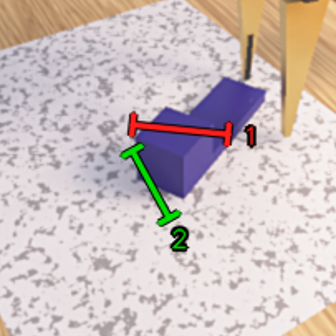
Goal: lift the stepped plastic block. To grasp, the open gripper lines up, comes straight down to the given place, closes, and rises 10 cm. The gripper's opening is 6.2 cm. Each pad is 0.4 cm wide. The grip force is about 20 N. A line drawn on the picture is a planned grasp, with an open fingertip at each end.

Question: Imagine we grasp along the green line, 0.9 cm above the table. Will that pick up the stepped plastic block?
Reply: No
